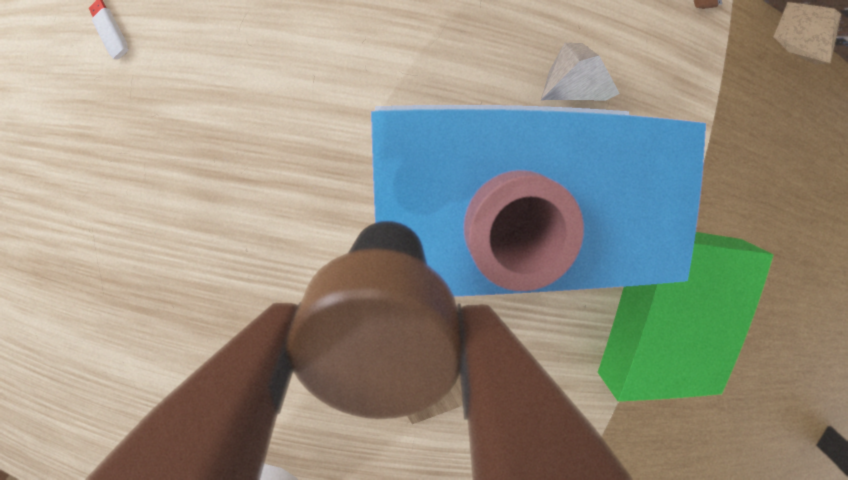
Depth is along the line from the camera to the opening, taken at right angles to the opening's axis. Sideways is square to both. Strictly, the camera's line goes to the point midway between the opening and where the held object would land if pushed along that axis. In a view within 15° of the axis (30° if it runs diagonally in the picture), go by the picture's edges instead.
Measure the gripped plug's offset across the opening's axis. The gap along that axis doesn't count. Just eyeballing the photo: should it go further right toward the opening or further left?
It should go further right.

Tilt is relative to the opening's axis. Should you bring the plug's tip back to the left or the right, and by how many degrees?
The left, 8°

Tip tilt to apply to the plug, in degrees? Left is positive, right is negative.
+8°

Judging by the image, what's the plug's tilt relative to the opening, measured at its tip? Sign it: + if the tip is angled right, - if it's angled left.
8°

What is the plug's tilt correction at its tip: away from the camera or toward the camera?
The tip needs 8° away from the camera.

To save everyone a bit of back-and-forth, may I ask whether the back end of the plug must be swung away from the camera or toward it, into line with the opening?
Toward

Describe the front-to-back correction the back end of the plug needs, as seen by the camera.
Leaning toward the camera
